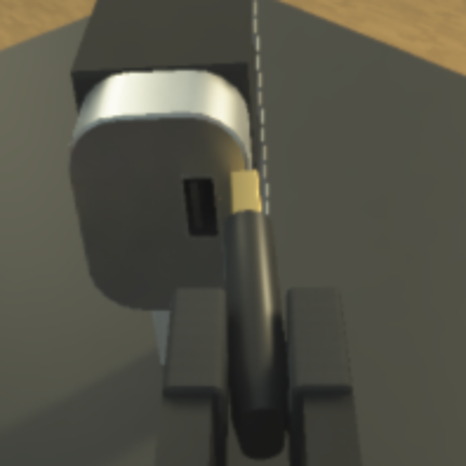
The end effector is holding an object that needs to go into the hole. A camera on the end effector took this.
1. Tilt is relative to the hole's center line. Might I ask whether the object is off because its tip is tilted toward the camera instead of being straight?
Yes
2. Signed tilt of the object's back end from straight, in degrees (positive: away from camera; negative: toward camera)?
+2°
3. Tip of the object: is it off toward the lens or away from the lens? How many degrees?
Toward the lens, 2°
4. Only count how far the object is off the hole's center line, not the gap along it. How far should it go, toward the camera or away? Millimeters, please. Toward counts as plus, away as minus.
-3.8 mm
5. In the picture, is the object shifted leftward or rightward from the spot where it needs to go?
It's shifted rightward.
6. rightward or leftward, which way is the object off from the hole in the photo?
rightward
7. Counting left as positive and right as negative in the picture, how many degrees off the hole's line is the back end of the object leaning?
-3°
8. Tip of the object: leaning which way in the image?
Left
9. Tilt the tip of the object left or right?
Right
